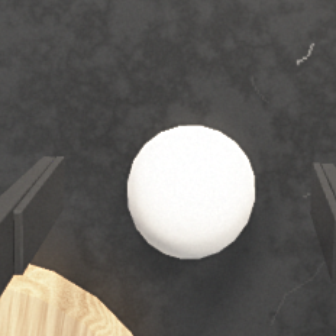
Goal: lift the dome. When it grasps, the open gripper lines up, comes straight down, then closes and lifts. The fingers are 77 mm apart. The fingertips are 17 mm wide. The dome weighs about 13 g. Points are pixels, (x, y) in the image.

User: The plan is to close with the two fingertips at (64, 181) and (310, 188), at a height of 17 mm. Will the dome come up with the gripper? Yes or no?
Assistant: No
